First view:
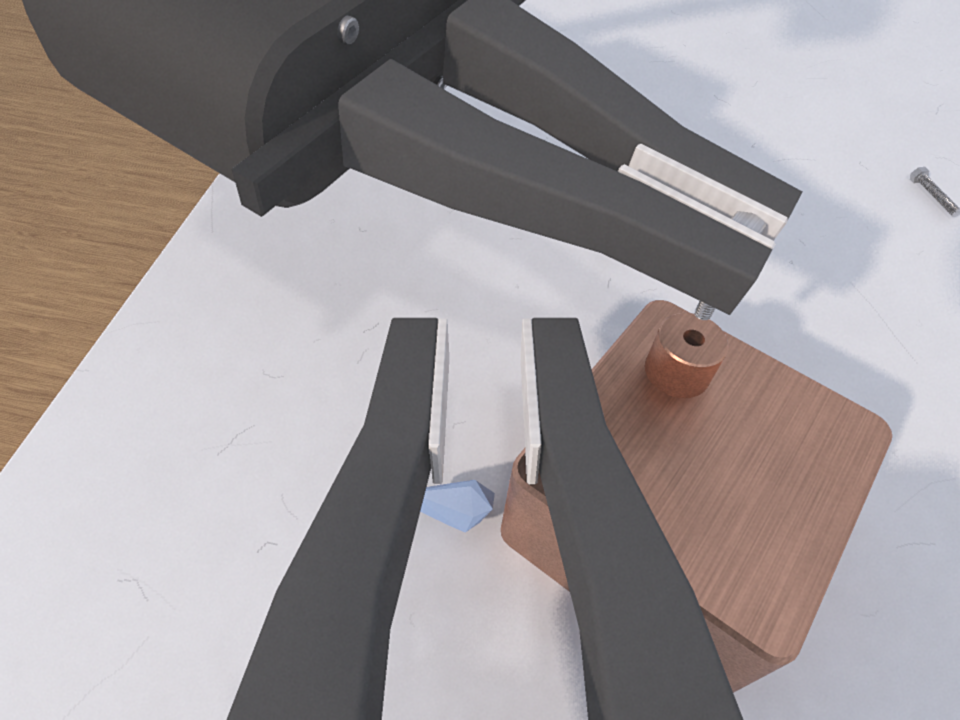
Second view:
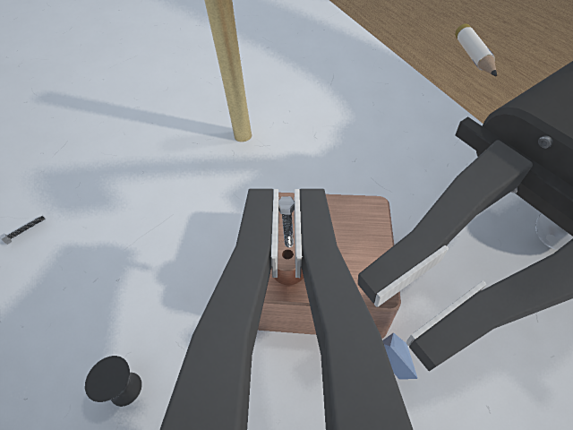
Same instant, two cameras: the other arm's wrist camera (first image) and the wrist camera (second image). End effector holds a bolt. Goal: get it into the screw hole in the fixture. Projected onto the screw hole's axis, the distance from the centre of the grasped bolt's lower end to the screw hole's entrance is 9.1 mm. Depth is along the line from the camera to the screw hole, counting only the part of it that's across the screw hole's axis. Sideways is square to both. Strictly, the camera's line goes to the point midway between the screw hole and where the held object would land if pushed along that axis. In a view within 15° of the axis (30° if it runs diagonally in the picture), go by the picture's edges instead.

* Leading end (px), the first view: (702, 314)
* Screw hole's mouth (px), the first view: (694, 337)
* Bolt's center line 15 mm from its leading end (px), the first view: (726, 267)
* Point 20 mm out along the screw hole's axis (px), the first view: (723, 279)
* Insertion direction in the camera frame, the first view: [-0.06, 0.60, 0.80]
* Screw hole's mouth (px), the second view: (287, 254)
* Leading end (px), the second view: (289, 244)
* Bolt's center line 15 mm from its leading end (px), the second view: (287, 222)
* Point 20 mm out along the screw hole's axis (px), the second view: (285, 227)
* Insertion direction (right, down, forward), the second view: [0.05, 0.63, 0.78]
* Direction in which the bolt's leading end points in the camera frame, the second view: [0.05, 0.63, 0.78]
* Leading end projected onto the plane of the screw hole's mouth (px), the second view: (290, 255)
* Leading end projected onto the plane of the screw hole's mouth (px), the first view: (690, 339)
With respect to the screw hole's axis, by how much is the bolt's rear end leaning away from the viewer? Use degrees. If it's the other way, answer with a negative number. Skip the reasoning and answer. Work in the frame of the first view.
0
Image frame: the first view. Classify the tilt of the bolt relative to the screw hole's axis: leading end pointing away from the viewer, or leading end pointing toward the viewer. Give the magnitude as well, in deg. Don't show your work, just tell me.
0 degrees
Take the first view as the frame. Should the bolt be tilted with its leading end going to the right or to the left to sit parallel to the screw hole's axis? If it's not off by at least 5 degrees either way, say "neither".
neither
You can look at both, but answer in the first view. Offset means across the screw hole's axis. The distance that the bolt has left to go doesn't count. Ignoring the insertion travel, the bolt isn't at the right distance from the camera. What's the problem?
It's too close to the camera.
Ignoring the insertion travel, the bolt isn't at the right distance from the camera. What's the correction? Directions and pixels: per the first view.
Move it farther from the camera.
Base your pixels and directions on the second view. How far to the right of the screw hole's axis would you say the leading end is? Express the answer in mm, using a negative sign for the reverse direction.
+1.0
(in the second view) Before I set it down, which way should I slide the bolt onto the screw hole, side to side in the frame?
Left
